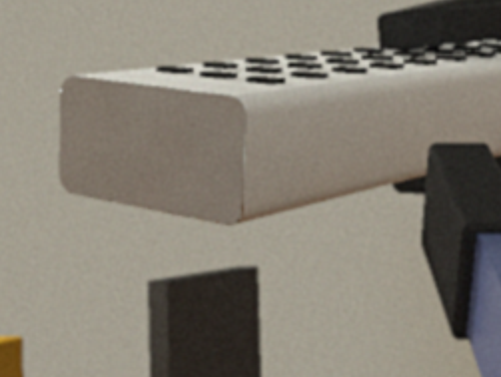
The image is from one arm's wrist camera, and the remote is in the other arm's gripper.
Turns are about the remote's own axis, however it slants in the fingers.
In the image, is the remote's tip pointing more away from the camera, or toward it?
Toward

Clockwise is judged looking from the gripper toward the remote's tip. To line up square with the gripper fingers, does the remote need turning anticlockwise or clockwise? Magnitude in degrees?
Clockwise, 10 degrees
